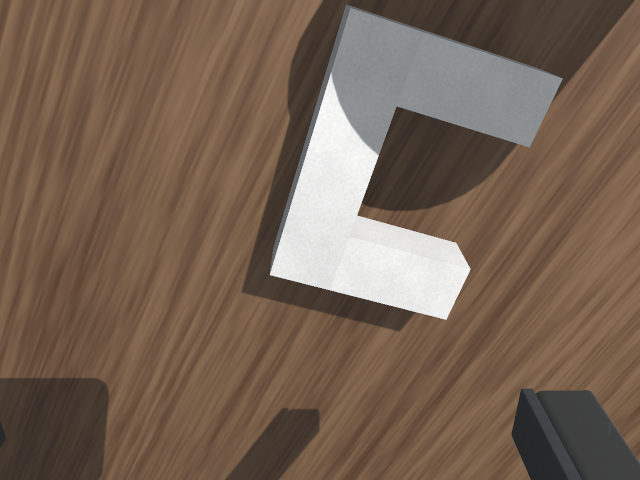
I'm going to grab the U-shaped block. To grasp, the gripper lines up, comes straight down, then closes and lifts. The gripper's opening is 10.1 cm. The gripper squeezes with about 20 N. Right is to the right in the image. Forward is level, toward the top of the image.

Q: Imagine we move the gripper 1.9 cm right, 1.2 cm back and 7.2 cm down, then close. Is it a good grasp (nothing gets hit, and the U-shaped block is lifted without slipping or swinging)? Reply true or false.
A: false

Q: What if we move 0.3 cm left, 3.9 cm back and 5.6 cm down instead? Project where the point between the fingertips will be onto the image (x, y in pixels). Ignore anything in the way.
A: (269, 378)

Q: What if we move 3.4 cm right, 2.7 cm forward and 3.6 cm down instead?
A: (410, 211)

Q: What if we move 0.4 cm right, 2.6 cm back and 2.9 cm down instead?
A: (289, 410)
